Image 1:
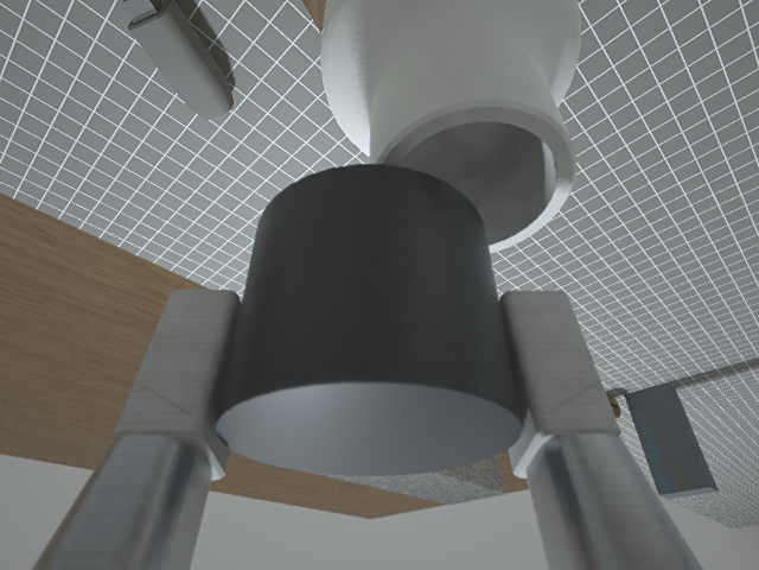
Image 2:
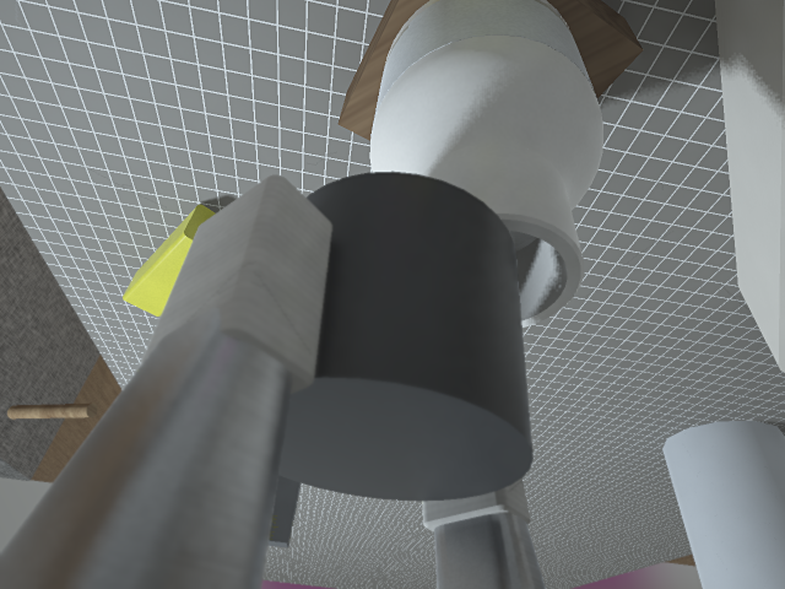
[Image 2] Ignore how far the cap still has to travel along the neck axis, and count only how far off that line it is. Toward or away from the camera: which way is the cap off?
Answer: Toward the camera

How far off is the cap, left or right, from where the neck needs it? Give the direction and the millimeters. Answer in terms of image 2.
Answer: 15.8 mm left

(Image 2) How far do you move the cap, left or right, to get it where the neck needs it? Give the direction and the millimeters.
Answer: 15.8 mm right
